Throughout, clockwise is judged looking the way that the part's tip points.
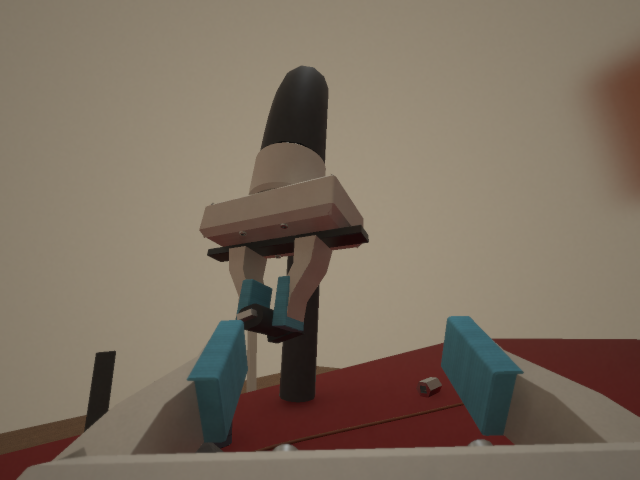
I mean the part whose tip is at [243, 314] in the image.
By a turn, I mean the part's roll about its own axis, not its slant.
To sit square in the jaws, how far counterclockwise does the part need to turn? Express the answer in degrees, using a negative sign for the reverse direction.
19
